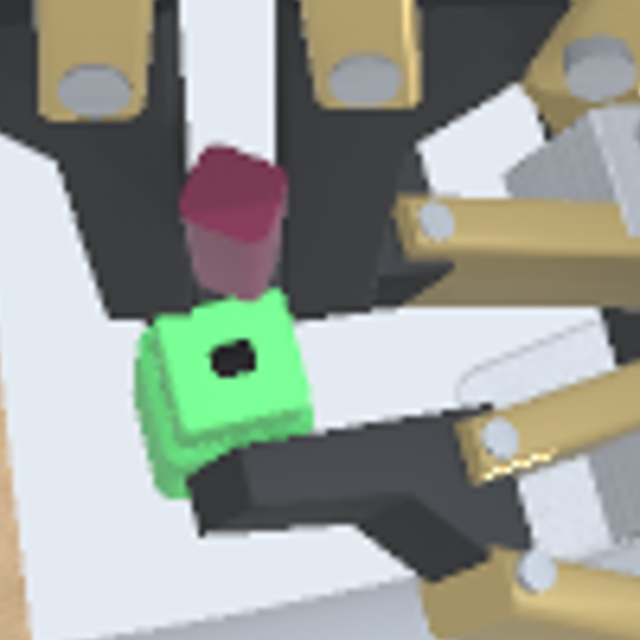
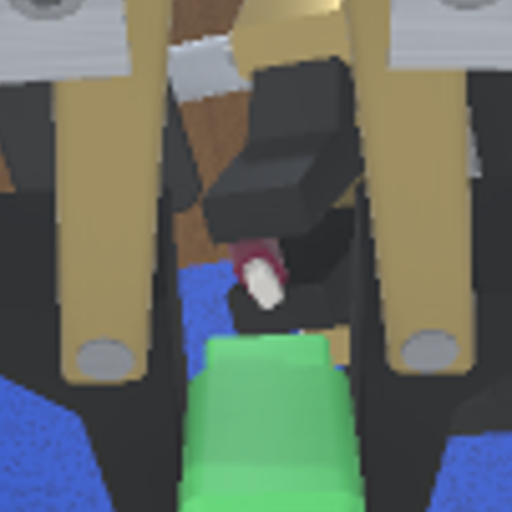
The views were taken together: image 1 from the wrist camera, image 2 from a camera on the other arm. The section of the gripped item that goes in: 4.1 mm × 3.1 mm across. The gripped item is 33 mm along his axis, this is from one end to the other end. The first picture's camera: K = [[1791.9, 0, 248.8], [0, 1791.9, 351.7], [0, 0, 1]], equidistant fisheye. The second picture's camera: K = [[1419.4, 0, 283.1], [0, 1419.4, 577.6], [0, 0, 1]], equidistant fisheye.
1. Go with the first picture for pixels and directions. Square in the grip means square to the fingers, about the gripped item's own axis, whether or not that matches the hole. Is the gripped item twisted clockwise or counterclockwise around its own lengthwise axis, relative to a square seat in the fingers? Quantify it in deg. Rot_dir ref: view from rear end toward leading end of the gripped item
Unclear from this view: probably between 32 degrees clockwise and 2 degrees counterclockwise. I'd look again from closer, or from another side.

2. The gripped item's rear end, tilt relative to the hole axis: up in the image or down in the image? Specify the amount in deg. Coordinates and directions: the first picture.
Down, 6 degrees

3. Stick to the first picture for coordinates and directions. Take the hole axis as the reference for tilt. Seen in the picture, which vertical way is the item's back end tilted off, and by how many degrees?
Down, 6°

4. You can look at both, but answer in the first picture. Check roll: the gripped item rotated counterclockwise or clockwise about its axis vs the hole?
Clockwise
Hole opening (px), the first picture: [233, 359]
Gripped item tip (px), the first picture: [237, 281]
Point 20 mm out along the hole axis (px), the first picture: [250, 306]
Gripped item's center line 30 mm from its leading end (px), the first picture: [234, 202]
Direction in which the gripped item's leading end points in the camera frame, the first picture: [0.00, 0.14, 0.99]
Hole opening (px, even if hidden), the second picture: [269, 392]
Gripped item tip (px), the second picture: [266, 292]
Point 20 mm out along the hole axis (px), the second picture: [267, 311]
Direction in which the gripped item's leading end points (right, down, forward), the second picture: [0.10, 0.49, -0.87]
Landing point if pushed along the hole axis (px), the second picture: [268, 409]
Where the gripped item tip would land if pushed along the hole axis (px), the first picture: [214, 364]

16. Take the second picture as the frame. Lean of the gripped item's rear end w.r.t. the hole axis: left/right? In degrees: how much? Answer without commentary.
Left, 5 degrees

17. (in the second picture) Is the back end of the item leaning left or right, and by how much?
Left, 5°
